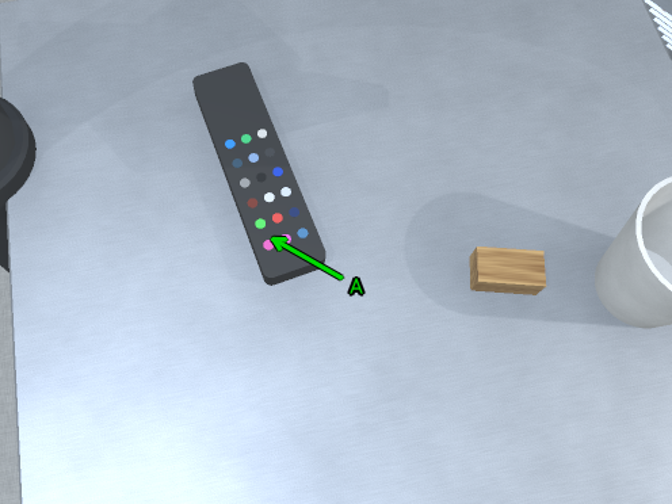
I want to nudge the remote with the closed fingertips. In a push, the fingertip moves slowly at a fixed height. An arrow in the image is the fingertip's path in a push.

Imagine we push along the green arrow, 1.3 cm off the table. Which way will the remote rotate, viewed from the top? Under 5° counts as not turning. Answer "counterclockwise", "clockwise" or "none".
clockwise
